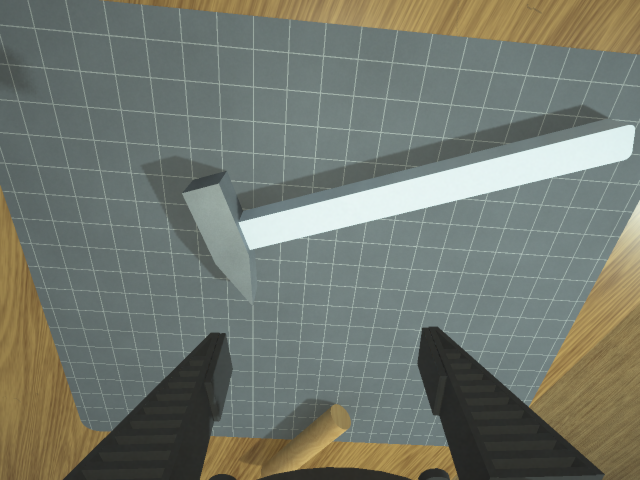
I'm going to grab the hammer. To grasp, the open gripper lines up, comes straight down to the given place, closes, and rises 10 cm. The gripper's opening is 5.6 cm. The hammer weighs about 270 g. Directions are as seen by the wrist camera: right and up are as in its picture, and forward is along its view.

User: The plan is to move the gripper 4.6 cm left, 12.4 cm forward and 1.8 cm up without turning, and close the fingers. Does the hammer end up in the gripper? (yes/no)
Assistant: yes
